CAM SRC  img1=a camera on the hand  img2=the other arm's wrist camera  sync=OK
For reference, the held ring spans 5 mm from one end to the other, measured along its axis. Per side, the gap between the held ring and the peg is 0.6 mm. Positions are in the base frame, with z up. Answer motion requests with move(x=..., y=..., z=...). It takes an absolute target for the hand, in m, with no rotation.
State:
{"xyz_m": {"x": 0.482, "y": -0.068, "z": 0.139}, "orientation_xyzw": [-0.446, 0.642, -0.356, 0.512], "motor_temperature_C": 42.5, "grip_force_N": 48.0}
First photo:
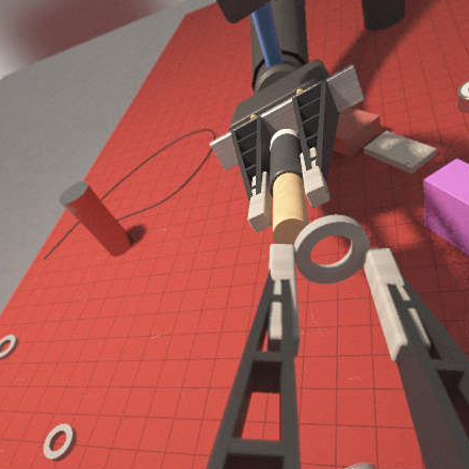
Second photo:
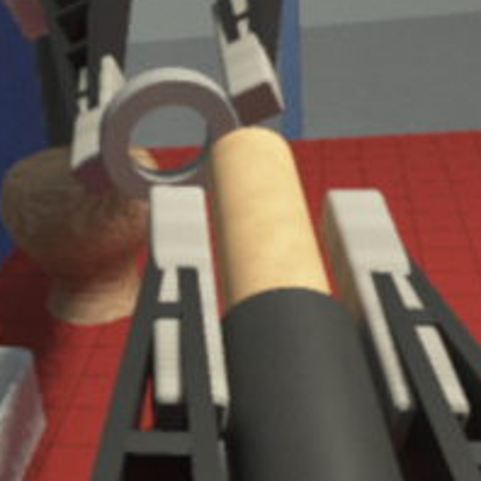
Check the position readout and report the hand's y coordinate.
-0.068
